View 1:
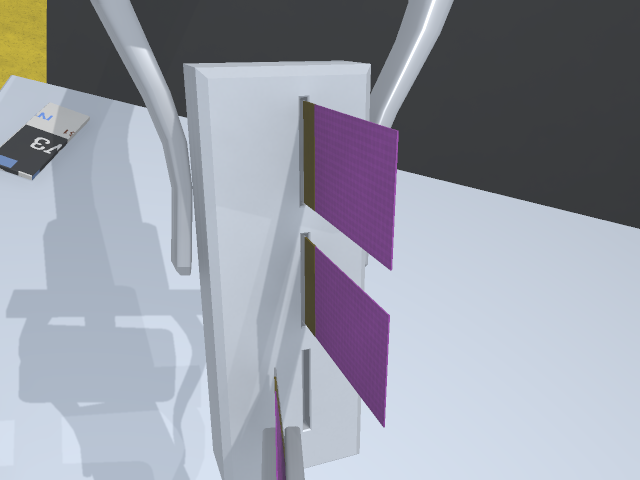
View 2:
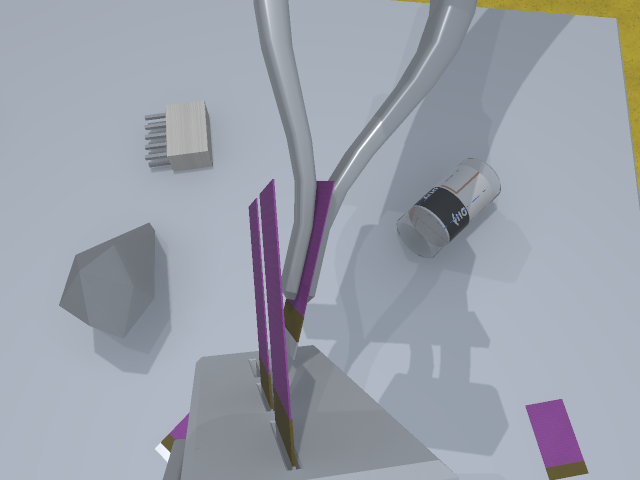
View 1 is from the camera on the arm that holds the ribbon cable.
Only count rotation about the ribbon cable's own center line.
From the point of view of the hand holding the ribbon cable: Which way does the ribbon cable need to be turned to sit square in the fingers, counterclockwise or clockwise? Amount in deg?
Clockwise, 4.4°
